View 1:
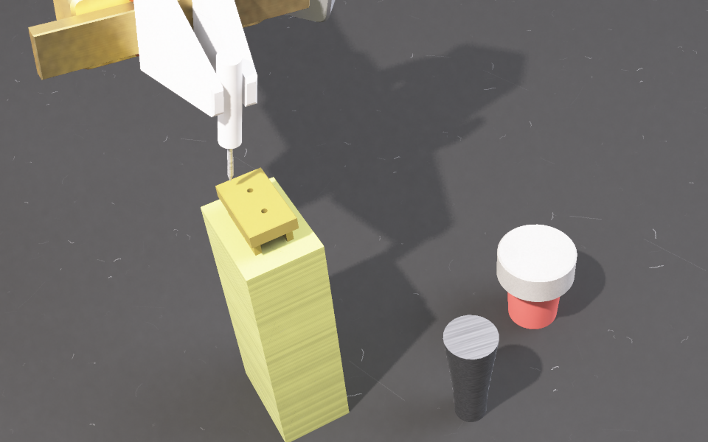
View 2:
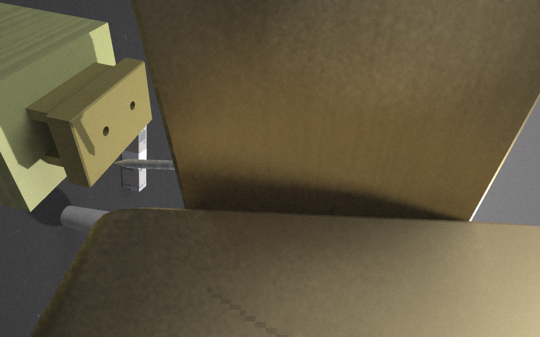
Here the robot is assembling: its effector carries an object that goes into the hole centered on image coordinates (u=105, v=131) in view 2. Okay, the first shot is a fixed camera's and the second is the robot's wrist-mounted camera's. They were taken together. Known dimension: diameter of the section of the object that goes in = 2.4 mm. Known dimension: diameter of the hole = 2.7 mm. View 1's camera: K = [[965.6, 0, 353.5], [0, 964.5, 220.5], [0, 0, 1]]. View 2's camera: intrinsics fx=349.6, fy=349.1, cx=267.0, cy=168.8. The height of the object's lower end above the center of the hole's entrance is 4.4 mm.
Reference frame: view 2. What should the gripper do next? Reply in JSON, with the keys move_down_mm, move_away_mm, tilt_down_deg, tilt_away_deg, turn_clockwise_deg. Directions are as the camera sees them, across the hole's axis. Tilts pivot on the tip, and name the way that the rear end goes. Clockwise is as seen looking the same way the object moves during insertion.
{"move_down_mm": -7.9, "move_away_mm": -0.1, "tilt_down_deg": 10, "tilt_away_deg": -1, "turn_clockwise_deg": 0}

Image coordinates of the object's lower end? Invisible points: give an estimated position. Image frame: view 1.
[230, 180]

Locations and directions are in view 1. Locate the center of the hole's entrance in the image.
[250, 190]

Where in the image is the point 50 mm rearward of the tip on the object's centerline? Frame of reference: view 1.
[229, 89]

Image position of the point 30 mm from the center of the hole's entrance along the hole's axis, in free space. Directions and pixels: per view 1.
[238, 135]

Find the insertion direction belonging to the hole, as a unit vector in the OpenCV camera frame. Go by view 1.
[0.08, 0.70, 0.71]

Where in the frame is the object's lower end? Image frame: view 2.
[114, 163]

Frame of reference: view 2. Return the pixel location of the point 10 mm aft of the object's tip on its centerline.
[150, 164]

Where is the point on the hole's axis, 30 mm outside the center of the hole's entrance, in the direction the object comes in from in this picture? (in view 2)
[212, 154]

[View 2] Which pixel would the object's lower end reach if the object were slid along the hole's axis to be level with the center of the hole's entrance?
[99, 159]

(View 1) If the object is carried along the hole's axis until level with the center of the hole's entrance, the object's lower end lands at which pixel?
[232, 188]
